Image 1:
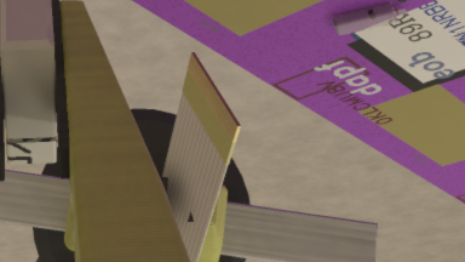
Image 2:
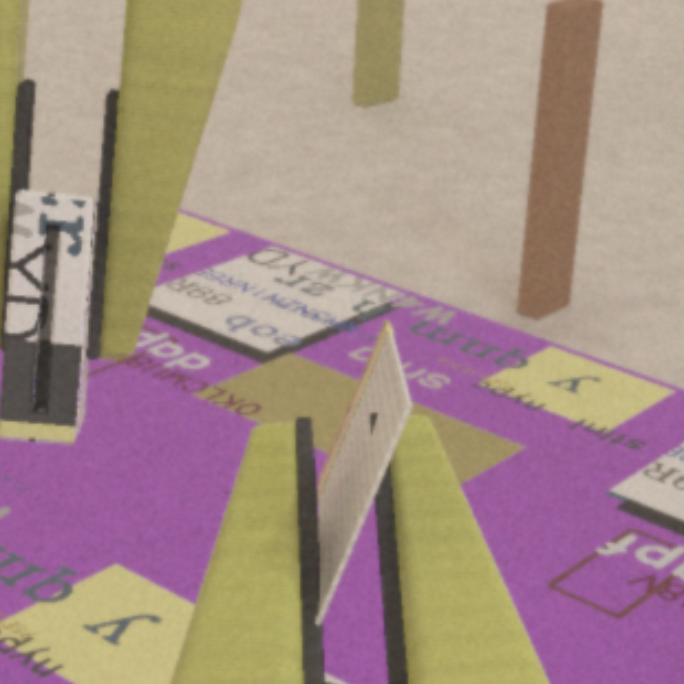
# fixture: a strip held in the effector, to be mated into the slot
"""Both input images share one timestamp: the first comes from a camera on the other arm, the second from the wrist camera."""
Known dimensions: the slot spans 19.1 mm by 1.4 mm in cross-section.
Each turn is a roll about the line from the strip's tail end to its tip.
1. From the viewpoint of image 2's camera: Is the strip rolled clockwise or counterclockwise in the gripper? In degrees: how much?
26° clockwise
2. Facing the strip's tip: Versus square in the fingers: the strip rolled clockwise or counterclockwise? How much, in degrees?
26° counterclockwise
